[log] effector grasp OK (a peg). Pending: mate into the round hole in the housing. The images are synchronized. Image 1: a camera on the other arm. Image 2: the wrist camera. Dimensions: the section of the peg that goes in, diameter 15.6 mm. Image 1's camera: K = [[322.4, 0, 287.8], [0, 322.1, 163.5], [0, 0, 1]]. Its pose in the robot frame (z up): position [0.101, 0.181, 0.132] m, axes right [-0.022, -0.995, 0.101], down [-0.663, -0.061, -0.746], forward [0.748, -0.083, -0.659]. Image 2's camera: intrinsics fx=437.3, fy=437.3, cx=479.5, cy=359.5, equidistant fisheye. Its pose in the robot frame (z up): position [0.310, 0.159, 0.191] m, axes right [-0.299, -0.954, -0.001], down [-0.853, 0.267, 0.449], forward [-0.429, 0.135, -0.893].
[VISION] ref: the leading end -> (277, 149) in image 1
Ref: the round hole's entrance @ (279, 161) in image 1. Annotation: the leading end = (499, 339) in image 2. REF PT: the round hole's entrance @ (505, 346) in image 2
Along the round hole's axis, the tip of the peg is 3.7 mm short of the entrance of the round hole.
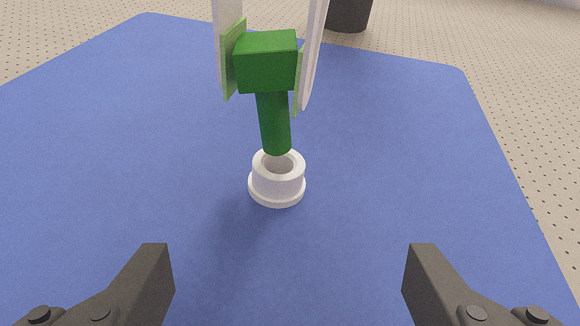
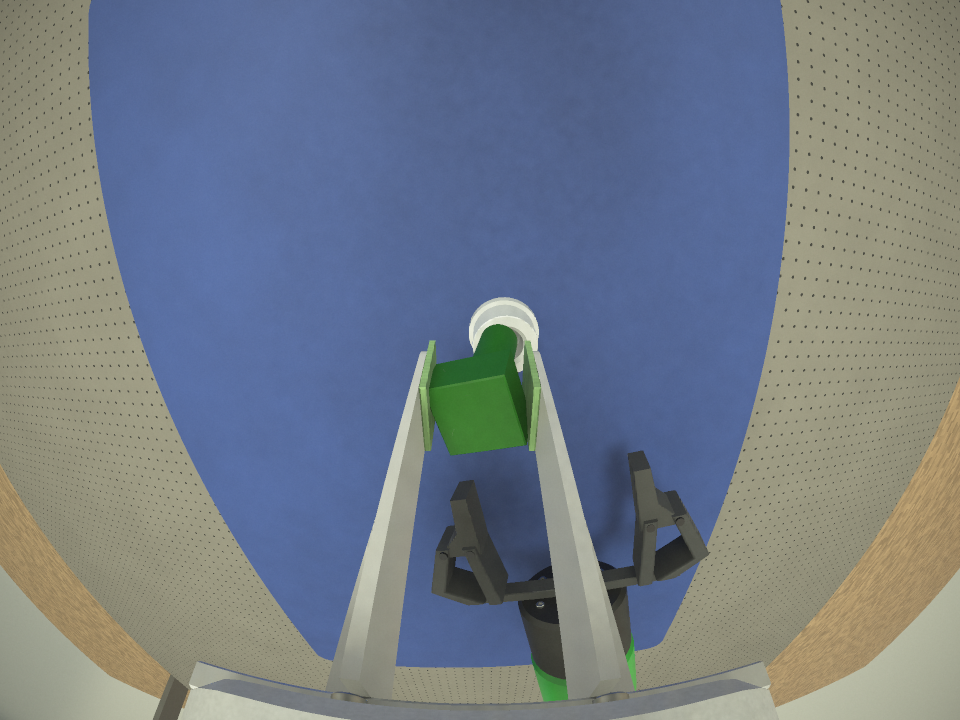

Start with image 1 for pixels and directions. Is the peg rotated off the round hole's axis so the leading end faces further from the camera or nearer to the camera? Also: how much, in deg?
nearer, 1°

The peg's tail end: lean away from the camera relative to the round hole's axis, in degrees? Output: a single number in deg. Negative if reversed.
1

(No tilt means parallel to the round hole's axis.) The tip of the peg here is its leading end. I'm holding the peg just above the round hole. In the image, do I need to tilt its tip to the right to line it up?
No

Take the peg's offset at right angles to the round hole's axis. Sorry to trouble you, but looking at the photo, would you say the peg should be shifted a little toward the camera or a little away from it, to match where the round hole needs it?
toward

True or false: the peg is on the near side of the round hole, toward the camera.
False

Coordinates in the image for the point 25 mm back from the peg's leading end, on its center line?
(273, 108)

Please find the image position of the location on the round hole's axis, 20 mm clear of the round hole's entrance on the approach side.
(282, 131)

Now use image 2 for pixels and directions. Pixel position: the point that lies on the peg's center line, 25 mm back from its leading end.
(490, 367)

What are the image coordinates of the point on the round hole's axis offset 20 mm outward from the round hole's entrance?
(508, 368)

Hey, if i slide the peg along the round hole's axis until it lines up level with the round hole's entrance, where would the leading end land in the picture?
(499, 335)

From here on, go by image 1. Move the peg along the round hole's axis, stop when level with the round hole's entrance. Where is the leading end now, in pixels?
(277, 154)

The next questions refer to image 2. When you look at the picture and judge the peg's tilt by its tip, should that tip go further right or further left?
The tip should go further left.

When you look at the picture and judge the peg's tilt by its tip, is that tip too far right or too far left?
The tip is too far right.
